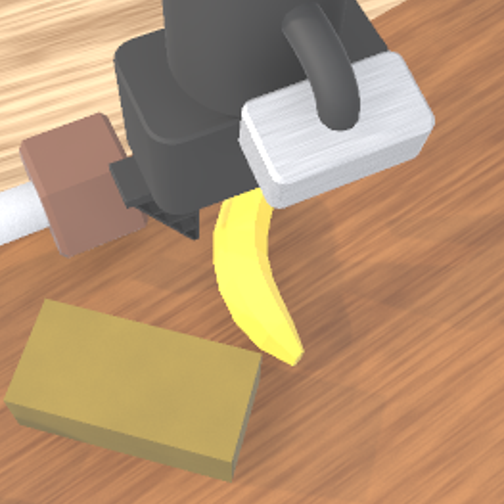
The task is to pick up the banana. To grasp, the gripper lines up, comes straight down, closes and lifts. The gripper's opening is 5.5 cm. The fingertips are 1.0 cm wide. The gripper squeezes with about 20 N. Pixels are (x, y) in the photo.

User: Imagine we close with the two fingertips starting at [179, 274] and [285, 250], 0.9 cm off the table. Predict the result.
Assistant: It's held firmly, and lifts cleanly.
